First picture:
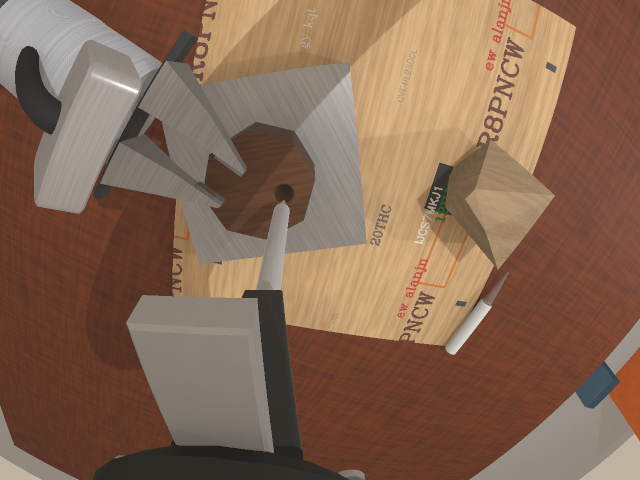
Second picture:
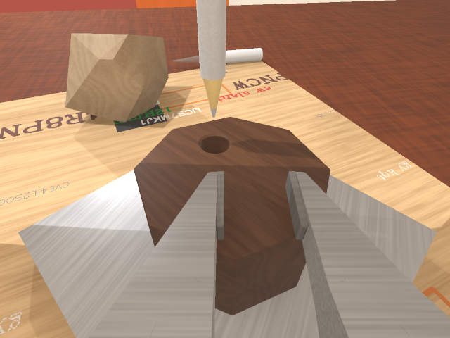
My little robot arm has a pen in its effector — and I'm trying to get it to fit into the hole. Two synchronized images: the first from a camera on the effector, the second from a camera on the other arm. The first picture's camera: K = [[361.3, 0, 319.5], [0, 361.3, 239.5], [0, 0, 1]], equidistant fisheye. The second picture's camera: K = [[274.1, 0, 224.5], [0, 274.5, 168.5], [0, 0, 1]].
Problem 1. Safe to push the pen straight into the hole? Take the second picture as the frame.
Yes. It's lined up and straight, so guide it straight in.
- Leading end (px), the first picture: x=283, y=200
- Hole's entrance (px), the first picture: x=283, y=194
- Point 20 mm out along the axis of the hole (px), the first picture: x=281, y=205
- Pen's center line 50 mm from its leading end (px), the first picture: x=277, y=237
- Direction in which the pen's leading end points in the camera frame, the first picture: [-0.03, -0.44, 0.90]
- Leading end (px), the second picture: x=213, y=116
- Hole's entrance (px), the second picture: x=215, y=142
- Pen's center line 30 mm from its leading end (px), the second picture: x=211, y=32
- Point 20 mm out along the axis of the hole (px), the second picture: x=214, y=98
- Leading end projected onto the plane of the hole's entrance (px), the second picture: x=214, y=142
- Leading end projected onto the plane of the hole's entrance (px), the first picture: x=284, y=194
